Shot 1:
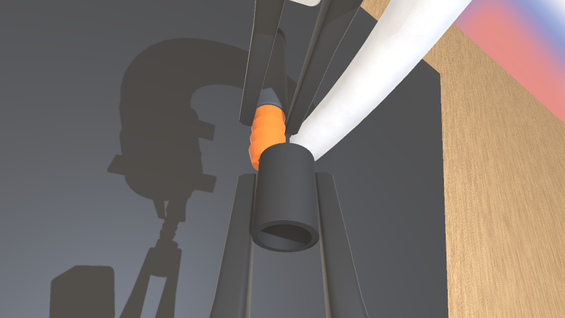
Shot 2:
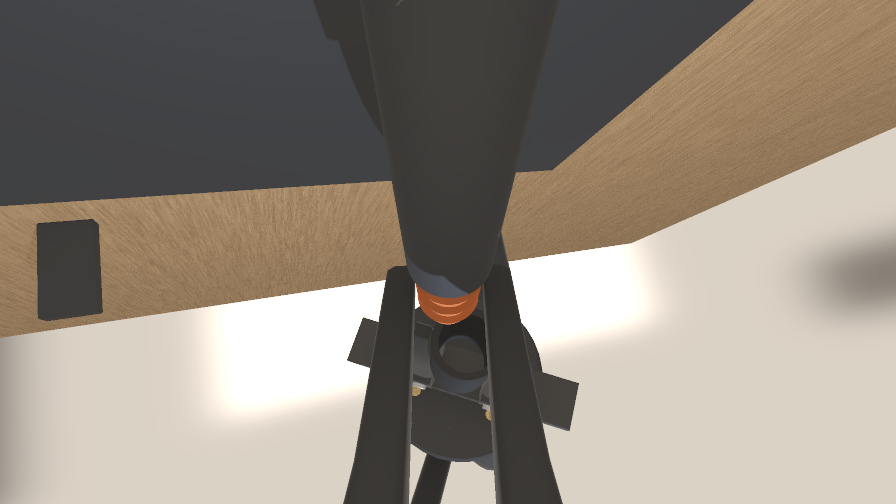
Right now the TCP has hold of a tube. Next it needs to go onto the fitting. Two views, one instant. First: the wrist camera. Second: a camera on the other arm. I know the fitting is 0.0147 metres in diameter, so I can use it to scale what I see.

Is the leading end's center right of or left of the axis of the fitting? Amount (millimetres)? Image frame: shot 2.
6 mm right

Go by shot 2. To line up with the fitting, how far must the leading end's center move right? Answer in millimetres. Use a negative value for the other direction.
-6

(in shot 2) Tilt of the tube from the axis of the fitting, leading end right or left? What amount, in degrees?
2° right

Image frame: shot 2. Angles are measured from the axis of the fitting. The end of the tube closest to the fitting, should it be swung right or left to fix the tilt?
It should be swung left.

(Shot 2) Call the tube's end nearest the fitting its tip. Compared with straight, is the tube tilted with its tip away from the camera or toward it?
It's tilted with its tip toward the camera.

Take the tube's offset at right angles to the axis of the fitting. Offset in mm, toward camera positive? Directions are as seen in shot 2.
8 mm

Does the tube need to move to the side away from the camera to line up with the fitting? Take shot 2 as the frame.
Yes
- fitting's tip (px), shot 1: [266, 163]
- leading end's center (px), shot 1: [286, 161]
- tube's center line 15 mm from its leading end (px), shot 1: [285, 197]
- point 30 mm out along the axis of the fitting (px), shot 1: [263, 235]
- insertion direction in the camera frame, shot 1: [-0.01, -0.72, 0.69]
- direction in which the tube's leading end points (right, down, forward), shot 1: [0.03, -0.74, 0.67]
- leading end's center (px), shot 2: [467, 342]
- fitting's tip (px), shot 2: [447, 302]
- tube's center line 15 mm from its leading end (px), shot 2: [463, 353]
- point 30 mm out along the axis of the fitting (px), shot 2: [446, 333]
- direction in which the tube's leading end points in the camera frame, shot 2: [0.04, -0.40, -0.92]
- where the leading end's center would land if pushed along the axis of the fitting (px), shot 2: [468, 336]
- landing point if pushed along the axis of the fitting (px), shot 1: [286, 149]

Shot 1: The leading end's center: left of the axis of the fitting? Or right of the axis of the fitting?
right

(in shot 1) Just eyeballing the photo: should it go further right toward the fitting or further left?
It should go further left.

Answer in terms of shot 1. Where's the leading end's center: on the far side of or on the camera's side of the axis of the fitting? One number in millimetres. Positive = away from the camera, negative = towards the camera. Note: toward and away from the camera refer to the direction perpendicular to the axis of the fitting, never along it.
-7

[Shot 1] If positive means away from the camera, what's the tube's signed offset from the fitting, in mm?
-7 mm
